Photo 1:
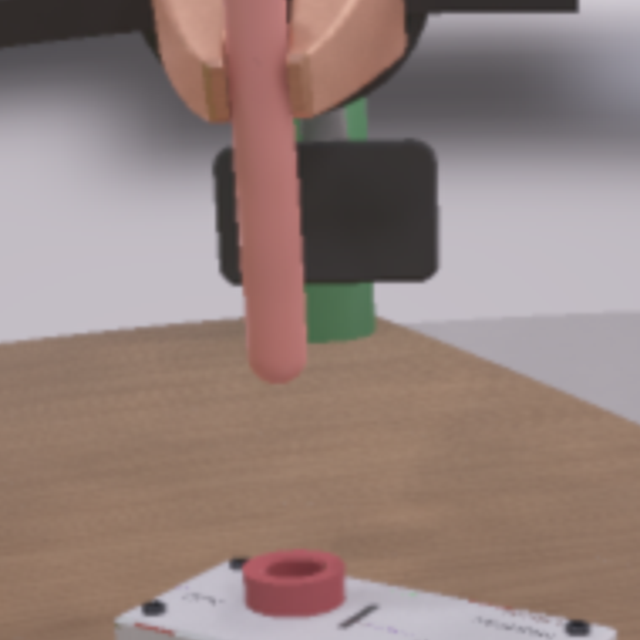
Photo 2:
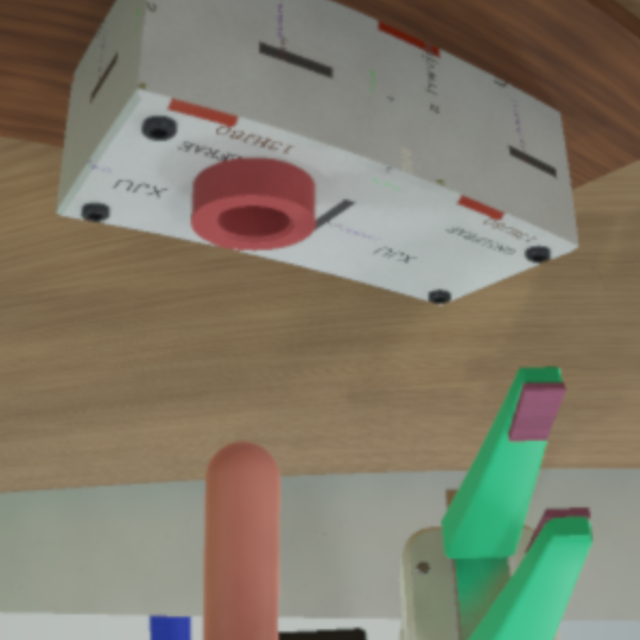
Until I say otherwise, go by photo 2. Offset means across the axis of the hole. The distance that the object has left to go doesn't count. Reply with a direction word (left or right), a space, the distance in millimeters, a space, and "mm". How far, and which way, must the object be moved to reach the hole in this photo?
right 0.9 mm
